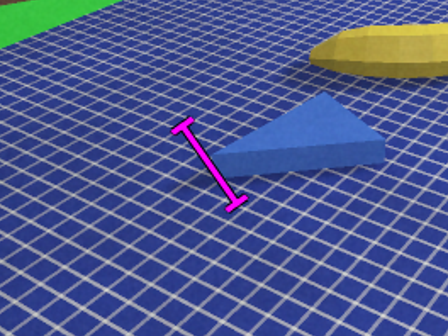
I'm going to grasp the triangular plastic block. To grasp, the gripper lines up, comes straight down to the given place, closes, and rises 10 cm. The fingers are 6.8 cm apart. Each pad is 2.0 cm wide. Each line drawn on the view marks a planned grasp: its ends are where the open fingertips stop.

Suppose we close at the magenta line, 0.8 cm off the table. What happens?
It's held firmly, and lifts cleanly.
